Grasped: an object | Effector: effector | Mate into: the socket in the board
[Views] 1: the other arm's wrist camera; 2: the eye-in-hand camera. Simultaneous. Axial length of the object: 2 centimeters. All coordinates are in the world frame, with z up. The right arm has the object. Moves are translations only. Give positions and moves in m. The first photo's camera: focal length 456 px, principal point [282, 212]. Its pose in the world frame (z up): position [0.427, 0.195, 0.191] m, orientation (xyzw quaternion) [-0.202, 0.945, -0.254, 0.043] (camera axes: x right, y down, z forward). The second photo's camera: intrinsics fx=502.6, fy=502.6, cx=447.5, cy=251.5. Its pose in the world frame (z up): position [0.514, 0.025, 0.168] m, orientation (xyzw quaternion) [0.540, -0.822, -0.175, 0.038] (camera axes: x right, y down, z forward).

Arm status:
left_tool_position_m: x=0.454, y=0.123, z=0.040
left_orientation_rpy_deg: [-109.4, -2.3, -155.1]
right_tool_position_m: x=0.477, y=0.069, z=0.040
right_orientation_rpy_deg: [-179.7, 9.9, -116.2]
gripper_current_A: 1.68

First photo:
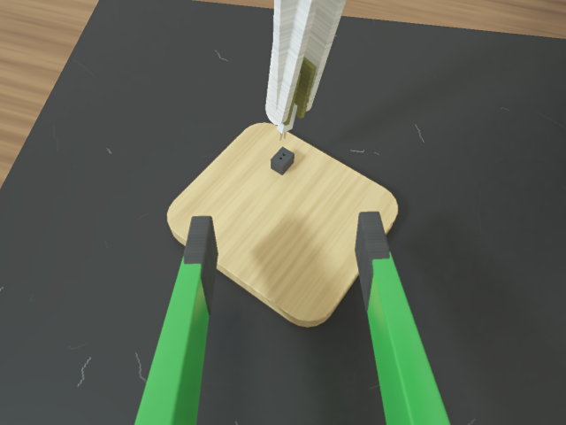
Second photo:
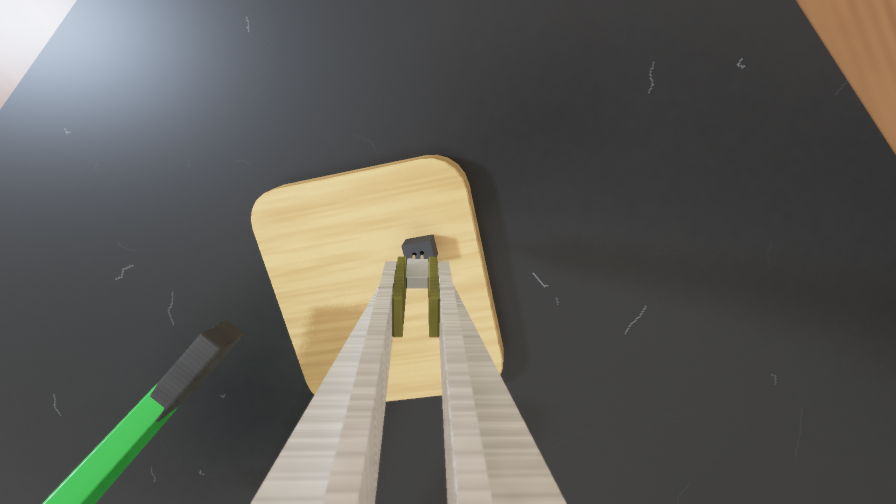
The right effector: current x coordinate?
0.477

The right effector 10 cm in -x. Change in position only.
x=-0.100, y=0.000, z=0.000
